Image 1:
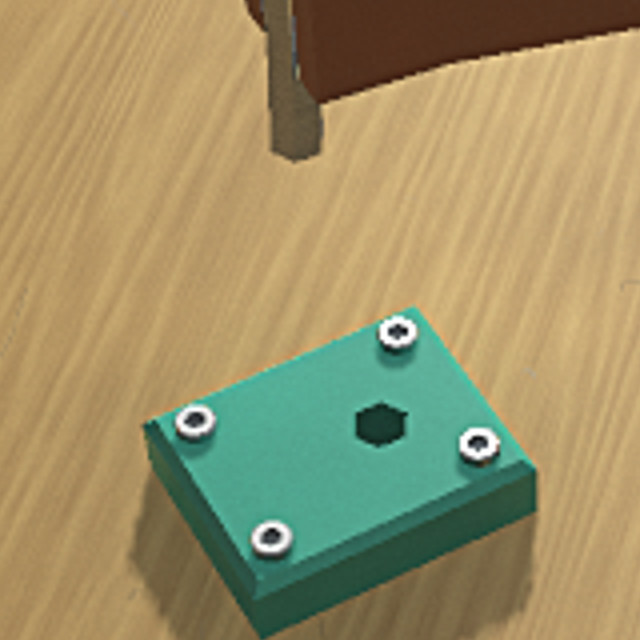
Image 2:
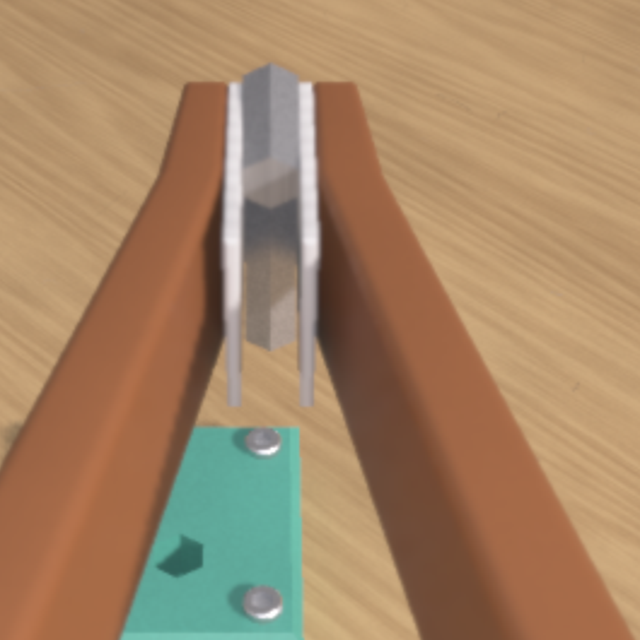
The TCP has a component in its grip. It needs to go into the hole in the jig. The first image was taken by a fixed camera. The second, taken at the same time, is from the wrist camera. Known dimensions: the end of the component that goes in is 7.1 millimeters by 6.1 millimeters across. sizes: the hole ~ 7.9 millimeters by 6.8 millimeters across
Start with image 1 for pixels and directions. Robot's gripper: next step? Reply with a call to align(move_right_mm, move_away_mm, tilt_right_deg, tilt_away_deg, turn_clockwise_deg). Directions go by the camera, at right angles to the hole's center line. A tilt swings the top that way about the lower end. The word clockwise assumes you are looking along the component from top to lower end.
align(6.6, -11.1, -4, -2, 0)
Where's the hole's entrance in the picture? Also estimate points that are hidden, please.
(380, 424)
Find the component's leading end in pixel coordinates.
(297, 145)
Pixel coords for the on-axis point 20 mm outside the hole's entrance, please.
(370, 322)
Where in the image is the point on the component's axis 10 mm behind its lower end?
(295, 82)
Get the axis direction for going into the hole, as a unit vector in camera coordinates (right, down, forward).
[0.01, 0.61, 0.80]
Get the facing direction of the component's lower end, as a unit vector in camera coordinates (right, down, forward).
[-0.05, 0.63, 0.77]
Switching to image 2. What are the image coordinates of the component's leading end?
(270, 332)
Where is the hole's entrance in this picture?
(178, 555)
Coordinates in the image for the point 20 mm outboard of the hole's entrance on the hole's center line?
(173, 456)
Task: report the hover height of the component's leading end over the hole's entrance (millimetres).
40.6 mm
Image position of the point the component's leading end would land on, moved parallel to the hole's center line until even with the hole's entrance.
(270, 546)
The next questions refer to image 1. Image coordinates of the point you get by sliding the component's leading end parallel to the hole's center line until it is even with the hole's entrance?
(323, 365)
